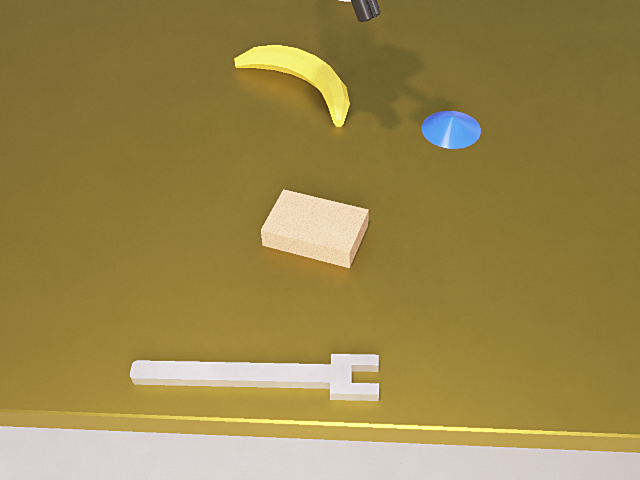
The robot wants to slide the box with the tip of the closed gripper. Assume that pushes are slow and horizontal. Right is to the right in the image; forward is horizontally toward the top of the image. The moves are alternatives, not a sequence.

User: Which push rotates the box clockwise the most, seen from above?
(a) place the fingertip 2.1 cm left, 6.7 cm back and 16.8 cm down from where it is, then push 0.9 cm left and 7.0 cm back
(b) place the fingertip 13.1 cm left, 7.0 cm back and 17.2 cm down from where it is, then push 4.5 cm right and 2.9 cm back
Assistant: (a)

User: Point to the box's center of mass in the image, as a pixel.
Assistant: [315, 227]

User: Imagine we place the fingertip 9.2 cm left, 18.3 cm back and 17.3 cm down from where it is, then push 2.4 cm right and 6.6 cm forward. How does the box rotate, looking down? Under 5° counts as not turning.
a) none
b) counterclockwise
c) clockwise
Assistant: c

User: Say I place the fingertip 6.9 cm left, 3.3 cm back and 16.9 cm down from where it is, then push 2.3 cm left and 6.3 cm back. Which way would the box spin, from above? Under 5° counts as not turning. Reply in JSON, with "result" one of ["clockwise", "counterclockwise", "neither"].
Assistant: {"result": "counterclockwise"}

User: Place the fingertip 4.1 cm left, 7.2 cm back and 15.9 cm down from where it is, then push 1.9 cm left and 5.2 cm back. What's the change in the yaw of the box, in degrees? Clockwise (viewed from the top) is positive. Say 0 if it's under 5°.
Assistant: 0
